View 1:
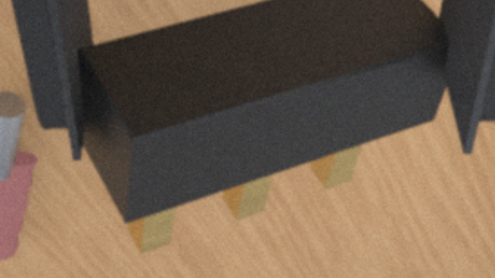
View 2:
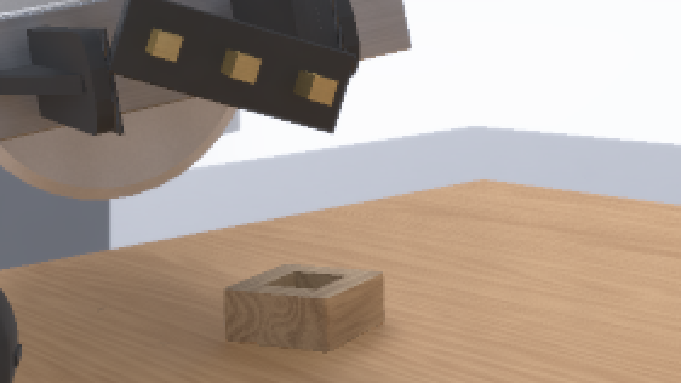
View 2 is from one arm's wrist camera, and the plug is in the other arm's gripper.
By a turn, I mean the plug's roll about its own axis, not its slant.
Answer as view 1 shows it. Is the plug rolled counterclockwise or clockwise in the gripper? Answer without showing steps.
Counterclockwise
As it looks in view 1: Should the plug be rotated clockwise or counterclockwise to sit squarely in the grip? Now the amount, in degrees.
Clockwise, 26.9 degrees
